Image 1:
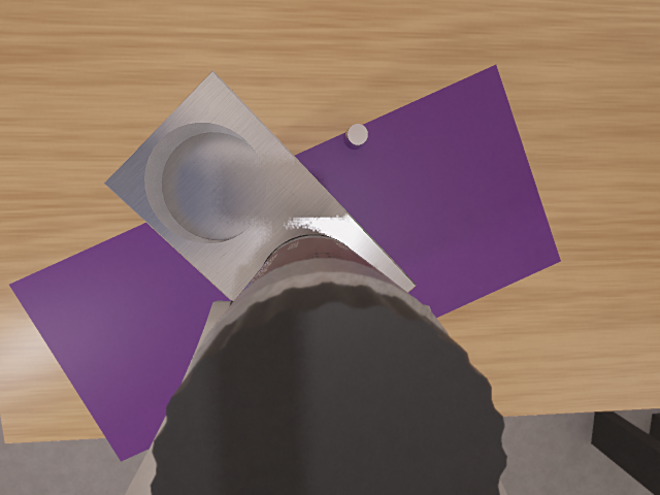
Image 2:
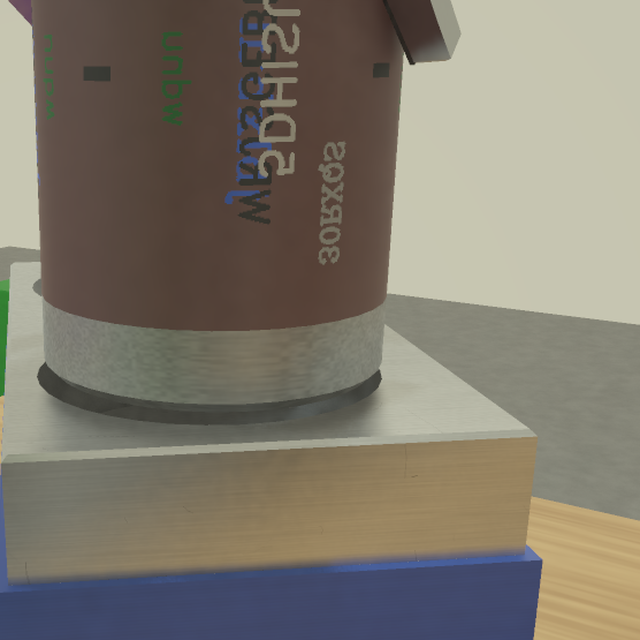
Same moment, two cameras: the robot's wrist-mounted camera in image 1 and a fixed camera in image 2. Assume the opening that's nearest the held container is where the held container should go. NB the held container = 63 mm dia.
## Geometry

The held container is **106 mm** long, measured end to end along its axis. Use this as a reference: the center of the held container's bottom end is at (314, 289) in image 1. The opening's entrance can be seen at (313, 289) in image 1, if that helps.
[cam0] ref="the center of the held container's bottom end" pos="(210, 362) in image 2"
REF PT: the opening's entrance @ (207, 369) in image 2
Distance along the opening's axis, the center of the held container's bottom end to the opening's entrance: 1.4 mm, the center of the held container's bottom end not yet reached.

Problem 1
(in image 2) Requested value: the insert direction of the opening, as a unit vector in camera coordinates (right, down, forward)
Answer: [0.02, 0.95, 0.32]
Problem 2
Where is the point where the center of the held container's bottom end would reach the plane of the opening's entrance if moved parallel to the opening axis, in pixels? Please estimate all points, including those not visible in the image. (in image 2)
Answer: (210, 369)
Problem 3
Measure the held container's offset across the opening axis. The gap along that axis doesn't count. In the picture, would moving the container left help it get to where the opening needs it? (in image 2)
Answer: Yes
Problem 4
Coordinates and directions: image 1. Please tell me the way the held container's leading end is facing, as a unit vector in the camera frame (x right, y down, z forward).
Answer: [-0.06, -0.11, 0.99]
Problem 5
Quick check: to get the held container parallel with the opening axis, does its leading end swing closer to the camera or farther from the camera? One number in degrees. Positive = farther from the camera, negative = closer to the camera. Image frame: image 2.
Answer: 0
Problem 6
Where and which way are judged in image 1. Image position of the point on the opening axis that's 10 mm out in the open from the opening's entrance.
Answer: (313, 295)
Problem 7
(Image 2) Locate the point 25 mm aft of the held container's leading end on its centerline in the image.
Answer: (213, 230)
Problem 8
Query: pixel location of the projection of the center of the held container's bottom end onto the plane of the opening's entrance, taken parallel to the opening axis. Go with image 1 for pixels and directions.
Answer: (314, 288)
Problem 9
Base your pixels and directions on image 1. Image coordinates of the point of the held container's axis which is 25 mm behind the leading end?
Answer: (316, 304)
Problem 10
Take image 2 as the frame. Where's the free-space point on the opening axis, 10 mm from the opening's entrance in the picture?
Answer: (207, 318)
